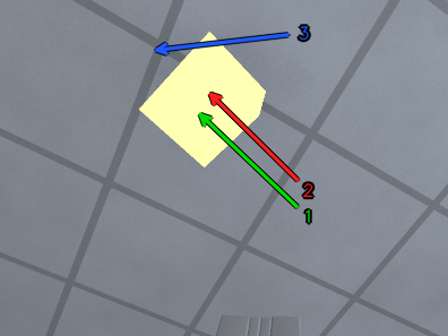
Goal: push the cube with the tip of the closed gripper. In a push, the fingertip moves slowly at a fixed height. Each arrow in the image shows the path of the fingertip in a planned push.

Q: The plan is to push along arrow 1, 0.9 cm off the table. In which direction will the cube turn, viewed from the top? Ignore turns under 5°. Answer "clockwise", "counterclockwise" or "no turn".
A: clockwise
